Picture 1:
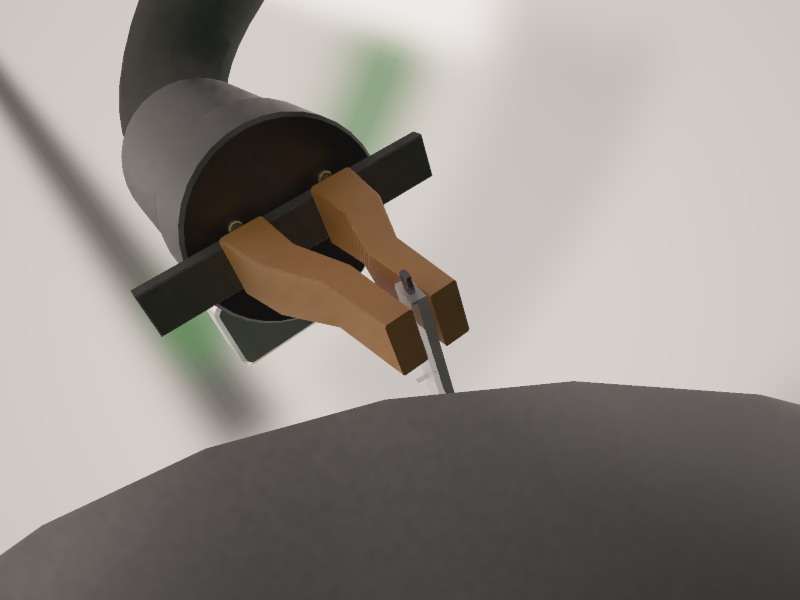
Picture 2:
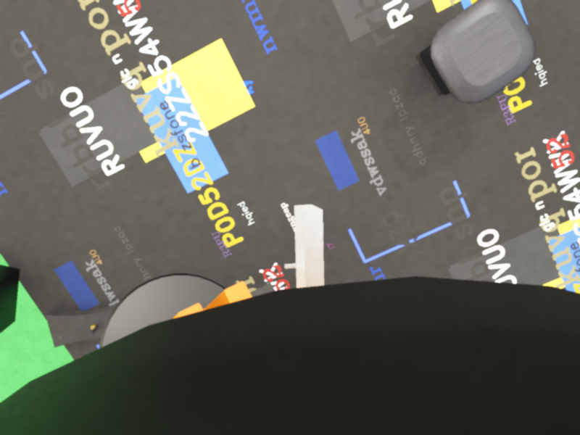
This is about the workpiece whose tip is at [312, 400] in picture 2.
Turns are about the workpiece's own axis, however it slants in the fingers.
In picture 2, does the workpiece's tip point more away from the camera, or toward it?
away
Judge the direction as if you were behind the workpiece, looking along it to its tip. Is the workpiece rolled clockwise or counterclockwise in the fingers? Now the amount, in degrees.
counterclockwise, 10°
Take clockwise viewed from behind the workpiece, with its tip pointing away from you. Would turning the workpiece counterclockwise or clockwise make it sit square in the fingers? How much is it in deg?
clockwise, 10°
